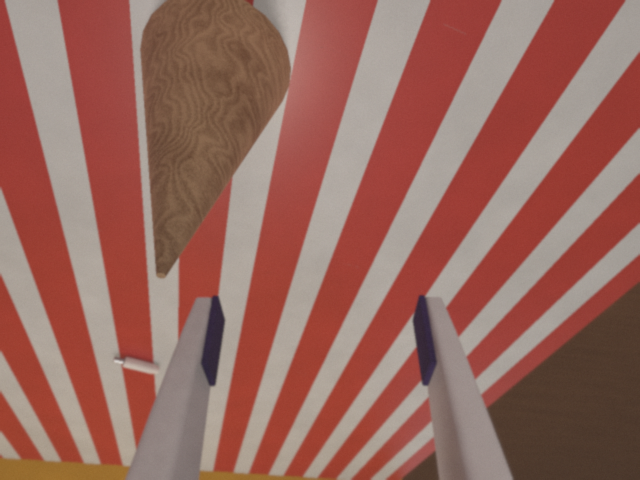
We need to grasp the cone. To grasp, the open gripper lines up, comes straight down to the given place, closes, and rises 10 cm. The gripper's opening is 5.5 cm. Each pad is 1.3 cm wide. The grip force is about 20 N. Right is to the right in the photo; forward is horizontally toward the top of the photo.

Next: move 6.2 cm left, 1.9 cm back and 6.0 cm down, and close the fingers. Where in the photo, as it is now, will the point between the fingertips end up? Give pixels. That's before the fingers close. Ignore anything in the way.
[162, 207]

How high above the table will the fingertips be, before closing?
10.9 cm

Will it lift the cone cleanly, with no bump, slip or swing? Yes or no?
Yes
